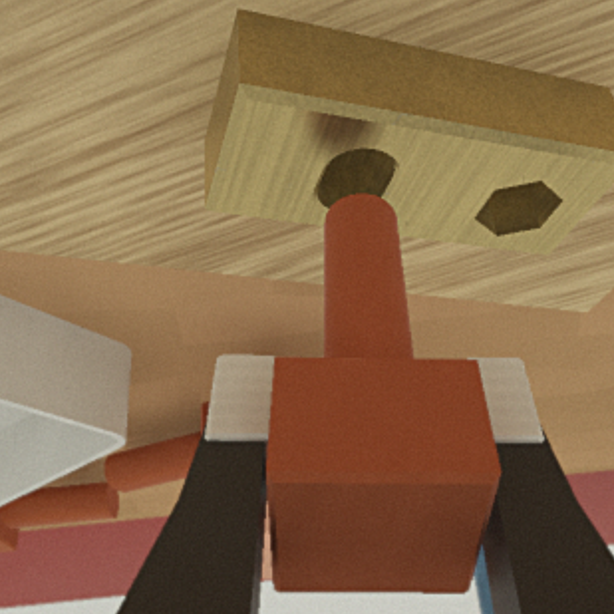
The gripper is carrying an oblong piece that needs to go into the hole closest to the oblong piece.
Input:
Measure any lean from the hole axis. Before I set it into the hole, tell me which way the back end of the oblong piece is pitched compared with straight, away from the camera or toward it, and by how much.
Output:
Toward the camera by 16°
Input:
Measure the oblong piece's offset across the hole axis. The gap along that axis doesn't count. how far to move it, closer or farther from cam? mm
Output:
farther, 1.6 mm
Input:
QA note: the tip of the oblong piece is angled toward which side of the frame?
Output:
Right
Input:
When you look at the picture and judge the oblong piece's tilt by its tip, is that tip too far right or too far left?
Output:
The tip is too far right.
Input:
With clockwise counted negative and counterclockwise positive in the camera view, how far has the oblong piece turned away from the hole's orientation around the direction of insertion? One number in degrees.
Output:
+16°
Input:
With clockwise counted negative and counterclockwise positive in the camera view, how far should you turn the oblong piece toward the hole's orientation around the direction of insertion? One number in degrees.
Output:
-16°
